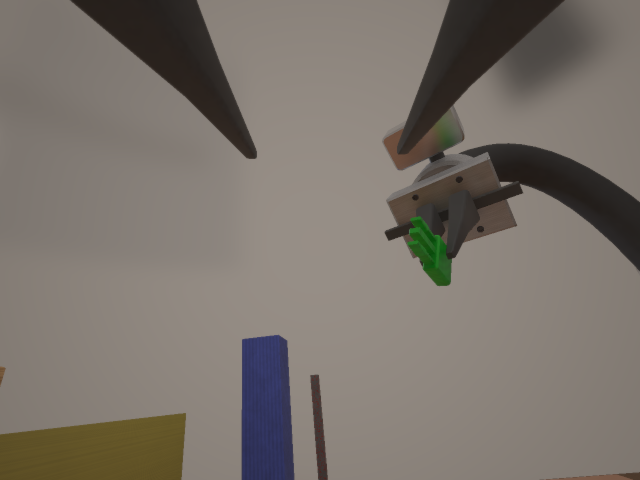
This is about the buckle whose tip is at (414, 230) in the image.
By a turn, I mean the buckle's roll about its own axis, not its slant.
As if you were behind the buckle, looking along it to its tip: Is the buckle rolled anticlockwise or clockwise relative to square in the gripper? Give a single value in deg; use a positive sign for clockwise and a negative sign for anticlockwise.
-13
